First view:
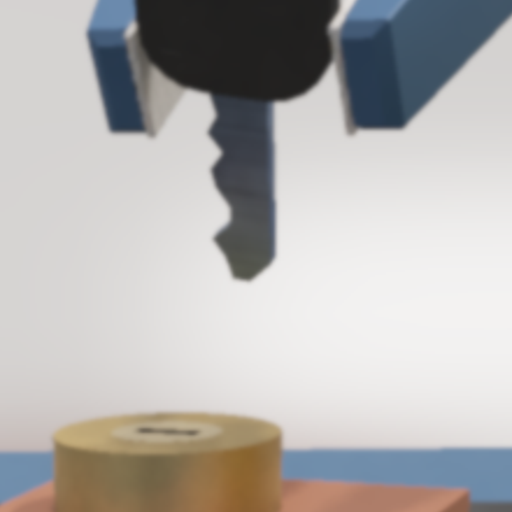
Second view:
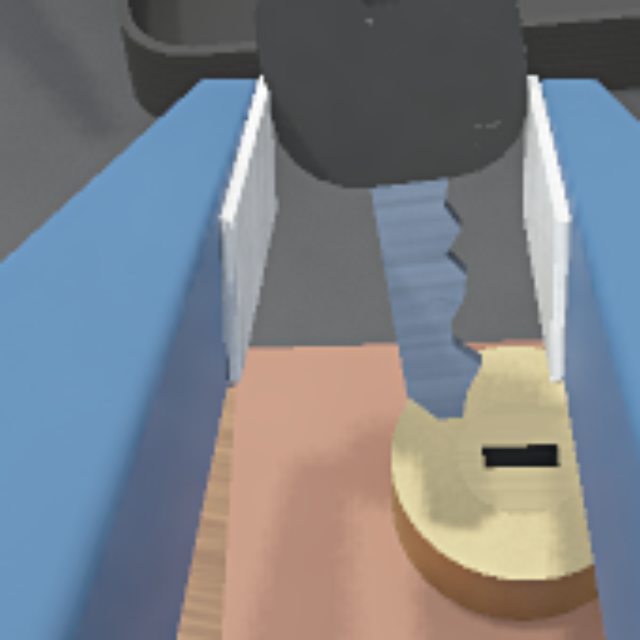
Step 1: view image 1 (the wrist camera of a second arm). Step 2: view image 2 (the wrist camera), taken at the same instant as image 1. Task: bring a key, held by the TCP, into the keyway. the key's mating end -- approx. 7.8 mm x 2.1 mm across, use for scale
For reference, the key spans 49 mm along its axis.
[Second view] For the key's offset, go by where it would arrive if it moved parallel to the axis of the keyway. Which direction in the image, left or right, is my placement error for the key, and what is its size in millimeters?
Left, 7 mm

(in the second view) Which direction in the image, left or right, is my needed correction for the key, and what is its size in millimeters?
Right, 7 mm

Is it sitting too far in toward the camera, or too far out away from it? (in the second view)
Too far in toward the camera

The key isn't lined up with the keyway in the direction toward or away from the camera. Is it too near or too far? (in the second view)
Too near

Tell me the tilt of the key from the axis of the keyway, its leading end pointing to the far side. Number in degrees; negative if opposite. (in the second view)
-26

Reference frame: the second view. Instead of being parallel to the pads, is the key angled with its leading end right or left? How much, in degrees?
8° right

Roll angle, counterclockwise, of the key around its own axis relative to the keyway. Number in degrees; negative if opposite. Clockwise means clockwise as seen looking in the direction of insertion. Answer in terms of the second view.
-2

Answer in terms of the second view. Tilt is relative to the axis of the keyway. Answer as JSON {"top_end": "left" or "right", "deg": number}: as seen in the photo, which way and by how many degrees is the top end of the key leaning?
{"top_end": "left", "deg": 11}
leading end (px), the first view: (244, 276)
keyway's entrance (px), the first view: (166, 431)
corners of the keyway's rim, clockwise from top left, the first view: (131, 432), (139, 428), (201, 431), (194, 435)
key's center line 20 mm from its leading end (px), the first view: (240, 132)
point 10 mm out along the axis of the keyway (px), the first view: (166, 351)
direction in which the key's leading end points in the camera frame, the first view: [0.13, 0.70, 0.70]
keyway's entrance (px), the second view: (520, 456)
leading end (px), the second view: (451, 412)
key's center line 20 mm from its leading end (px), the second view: (421, 228)
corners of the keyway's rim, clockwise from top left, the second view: (482, 446), (557, 444), (560, 466), (483, 468)
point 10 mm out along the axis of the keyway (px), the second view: (525, 407)
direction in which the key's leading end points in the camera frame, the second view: [0.15, 0.93, 0.34]
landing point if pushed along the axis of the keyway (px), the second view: (448, 504)
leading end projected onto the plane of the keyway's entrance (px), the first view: (244, 427)

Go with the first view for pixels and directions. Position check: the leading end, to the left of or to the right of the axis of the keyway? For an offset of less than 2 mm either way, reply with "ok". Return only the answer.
right
